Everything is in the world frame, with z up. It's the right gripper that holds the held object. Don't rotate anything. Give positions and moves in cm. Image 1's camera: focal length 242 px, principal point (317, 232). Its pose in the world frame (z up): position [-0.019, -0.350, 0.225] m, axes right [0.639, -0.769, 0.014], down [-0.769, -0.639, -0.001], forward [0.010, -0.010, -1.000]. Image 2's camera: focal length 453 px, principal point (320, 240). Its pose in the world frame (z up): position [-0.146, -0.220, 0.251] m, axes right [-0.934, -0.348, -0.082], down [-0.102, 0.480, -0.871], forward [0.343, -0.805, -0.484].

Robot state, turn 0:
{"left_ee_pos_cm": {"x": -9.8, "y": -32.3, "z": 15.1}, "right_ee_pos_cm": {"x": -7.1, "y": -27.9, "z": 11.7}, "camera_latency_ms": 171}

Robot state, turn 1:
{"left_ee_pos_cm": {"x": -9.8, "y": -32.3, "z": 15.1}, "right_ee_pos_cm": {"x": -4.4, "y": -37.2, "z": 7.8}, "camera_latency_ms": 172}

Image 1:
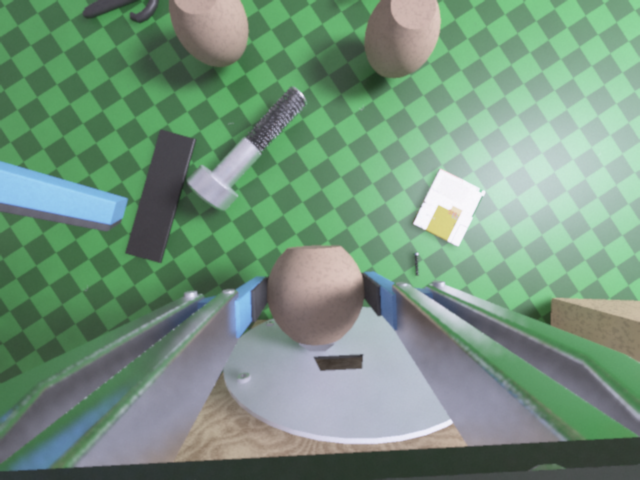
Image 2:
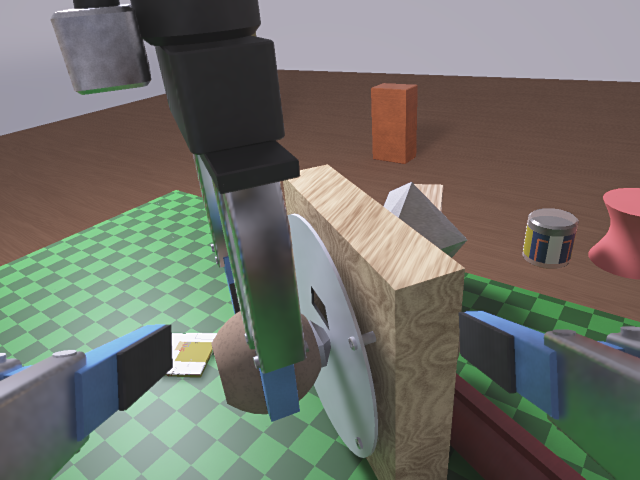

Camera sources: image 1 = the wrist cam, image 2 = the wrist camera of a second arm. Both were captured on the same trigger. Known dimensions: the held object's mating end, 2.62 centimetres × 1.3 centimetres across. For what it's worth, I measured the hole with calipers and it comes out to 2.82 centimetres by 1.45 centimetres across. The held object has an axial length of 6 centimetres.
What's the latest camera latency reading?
172 ms
